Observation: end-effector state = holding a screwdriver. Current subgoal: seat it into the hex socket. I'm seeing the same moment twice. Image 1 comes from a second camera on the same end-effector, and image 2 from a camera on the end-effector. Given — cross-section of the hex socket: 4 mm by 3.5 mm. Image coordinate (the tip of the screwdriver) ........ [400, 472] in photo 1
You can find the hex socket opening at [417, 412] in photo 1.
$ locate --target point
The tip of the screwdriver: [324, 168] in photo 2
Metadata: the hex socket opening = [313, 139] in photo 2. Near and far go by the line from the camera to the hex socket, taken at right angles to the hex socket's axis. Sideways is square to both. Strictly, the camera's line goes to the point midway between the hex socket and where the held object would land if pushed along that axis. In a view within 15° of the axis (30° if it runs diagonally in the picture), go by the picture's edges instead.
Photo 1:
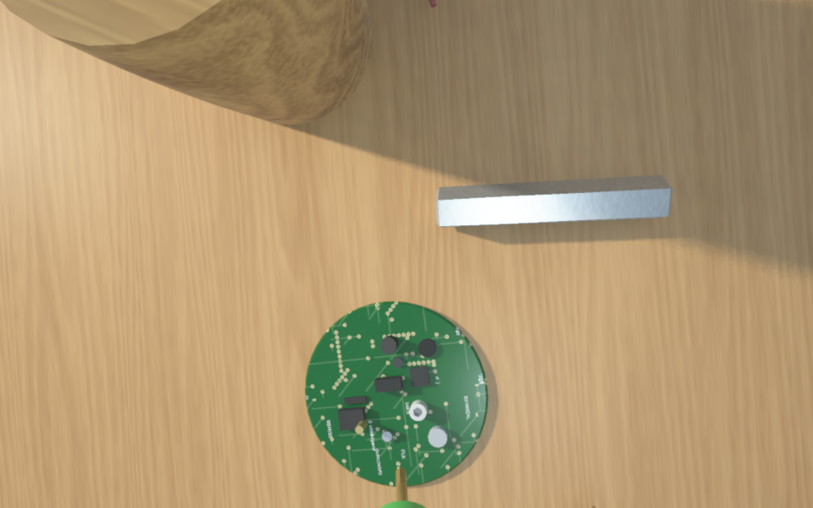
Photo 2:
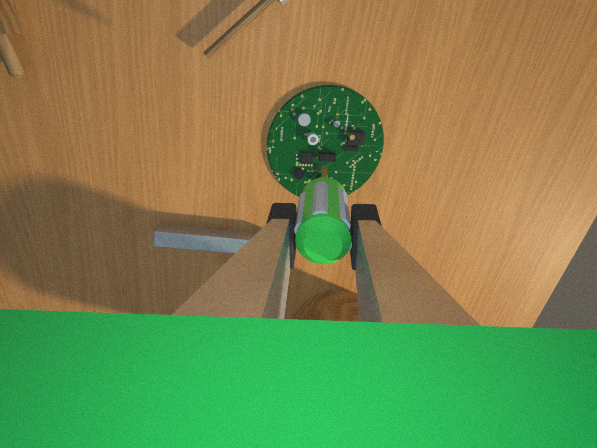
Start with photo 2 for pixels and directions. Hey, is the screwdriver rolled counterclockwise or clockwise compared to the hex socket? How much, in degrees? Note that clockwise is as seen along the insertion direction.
Can't tell exactly from this view: probably between 13° clockwise and 18° counterclockwise. A closer look or another angle would help.
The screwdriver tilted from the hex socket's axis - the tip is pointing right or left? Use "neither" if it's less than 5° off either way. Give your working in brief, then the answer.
Tip at [324, 168]
50 mm back along its center line: [323, 214]
If it were straight, that would be at [347, 215]
The difference has a component of 20.5 px left
At about 2.67 px/mm, that's 20.5 / 2.67 = 7.7 mm
Its rear end leans asin(7.7 / 50) = 9° that way, so its tip points right
Answer: right
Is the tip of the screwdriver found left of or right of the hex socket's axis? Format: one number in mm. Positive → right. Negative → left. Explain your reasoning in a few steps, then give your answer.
Tip at [324, 168], hex socket at [313, 139]
Gap along the axis ≈ 52.2 mm
Pushed straight in, it lands at [309, 139]
Its miss has a component of 2.9 px left
Scale that way ≈ 1.64 px/mm
Offset = 2.9 / 1.64 = 1.8 mm
Answer: -1.8
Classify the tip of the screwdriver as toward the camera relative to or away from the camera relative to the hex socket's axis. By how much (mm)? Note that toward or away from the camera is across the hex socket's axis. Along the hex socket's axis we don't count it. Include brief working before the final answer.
Photo 2: tip at [324, 168], hex socket at [313, 139]
Photo 1: tip at [400, 472], hex socket at [417, 412]
Let g be the gap along the axis, d the offset away from photo 2's camera, and s the offset to the right in photo 2
s ≈ -1.7 mm
In photo 2 it looks 15.0 mm out along the axis: 0.31 g + 0.95 d + 0.01 s = 15.0
In photo 1 it looks 17.0 mm out along the axis: 0.34 g - 0.46 d + 0.82 s = 17.0
Solving: g = 52.4 mm, d = -1.3 mm
Answer: toward, 1.3 mm
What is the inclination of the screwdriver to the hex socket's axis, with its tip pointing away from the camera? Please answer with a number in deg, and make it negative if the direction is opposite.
5
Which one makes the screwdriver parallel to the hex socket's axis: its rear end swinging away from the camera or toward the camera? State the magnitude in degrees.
away, 5°
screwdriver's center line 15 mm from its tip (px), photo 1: [401, 497]
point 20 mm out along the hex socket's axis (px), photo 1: [410, 431]
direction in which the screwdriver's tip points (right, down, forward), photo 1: [-0.02, 0.01, 1.00]
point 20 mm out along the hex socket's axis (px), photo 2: [318, 149]
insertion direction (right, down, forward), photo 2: [-0.11, -0.48, 0.87]
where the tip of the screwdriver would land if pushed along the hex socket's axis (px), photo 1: [423, 412]
